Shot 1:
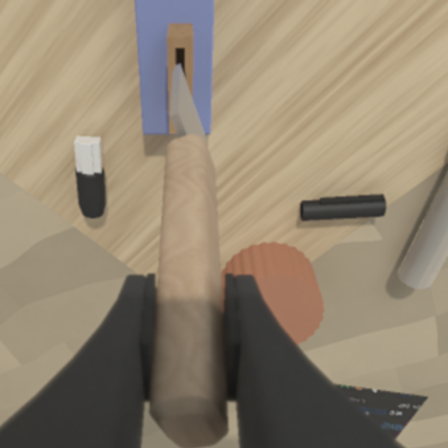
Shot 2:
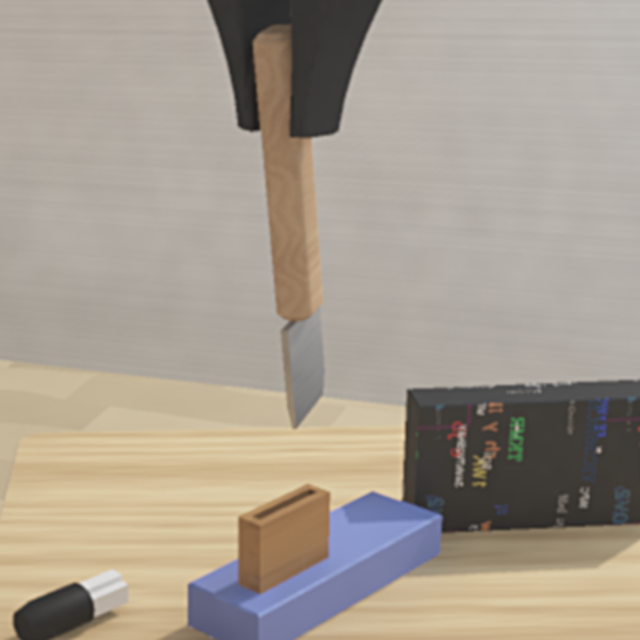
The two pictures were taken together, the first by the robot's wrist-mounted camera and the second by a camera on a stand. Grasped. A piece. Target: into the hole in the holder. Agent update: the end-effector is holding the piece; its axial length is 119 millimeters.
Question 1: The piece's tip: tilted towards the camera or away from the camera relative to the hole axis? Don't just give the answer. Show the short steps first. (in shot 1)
Tip at (191, 101)
50 mm back along its center line: (190, 193)
If it were straight, that would be at (191, 170)
The difference has a component of 23.7 px away from the camera
At about 3.64 px/mm, that's 23.7 / 3.64 = 6.5 mm
Its tail end leans asin(6.5 / 50) = 7° that way, so its tip points towards the camera
Final answer: towards

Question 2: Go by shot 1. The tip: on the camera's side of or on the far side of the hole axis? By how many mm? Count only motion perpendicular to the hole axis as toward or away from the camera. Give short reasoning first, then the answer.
Shot 1: tip at (191, 101), hole at (180, 89)
Shot 2: tip at (308, 411), hole at (285, 503)
Let g be the gap along the axis, d the offset away from shot 1's camera, and s the offset to the right in shot 1
s ≈ 3.8 mm
In shot 1 it looks 3.4 mm out along the axis: 0.3 g + 0.95 d - 0.03 s = 3.4
In shot 2 it looks 28.7 mm out along the axis: 0.9 g - 0.32 d - 0.29 s = 28.7
Solving: g = 31.0 mm, d = -6.1 mm
Final answer: 6.1 mm to the camera's side

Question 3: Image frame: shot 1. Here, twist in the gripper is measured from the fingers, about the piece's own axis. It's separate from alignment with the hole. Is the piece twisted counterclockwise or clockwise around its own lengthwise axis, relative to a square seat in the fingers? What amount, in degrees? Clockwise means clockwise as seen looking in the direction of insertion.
19° counterclockwise

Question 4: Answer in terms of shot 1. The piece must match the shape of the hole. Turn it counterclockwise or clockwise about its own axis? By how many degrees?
19° clockwise

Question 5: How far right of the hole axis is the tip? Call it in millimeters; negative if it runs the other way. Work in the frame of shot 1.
+3.8
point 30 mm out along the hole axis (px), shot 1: (179, 118)
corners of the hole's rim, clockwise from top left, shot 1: (175, 47), (185, 47), (185, 126), (176, 126)
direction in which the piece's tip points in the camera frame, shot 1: [0.00, -0.75, 0.66]
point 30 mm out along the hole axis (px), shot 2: (286, 416)
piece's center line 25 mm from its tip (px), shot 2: (302, 338)
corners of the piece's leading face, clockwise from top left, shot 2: (319, 394), (323, 394), (296, 429), (292, 429)
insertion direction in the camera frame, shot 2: [0.02, 0.94, 0.33]
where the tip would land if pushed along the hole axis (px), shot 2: (306, 501)
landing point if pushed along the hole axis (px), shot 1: (191, 72)
